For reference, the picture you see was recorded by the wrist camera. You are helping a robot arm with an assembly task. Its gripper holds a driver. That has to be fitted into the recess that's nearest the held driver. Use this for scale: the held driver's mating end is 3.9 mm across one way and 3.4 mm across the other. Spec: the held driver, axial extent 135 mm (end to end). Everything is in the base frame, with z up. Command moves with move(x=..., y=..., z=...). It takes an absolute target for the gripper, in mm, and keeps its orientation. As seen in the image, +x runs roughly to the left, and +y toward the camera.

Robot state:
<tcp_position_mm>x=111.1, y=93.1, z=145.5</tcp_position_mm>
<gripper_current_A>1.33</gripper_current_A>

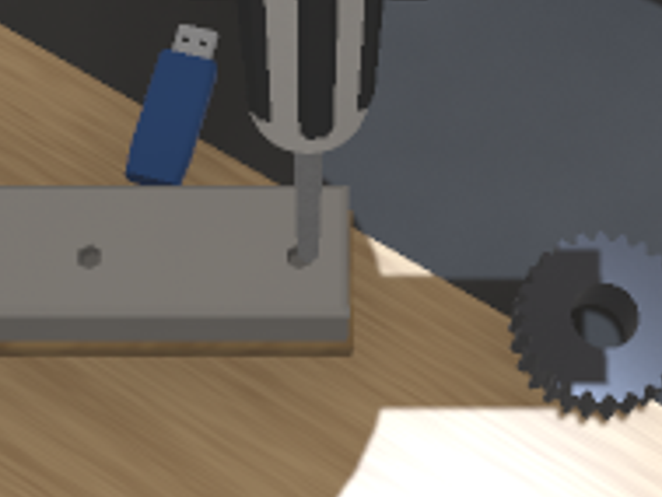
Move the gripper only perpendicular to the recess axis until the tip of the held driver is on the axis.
move(x=112.8, y=88.8, z=145.5)
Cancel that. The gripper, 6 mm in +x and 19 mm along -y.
move(x=117.1, y=74.1, z=145.5)
